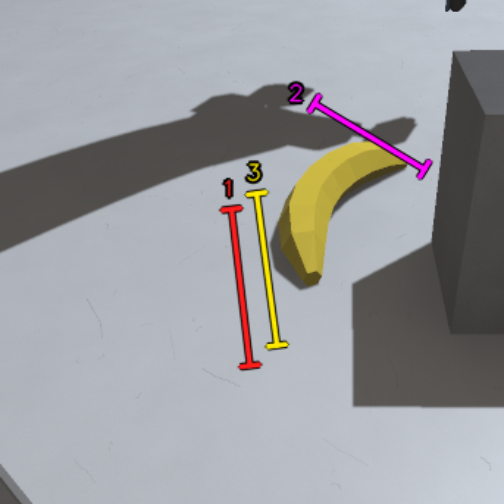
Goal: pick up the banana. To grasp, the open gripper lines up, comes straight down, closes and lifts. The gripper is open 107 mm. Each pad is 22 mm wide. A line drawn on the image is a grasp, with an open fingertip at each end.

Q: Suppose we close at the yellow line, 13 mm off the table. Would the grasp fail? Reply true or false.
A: true
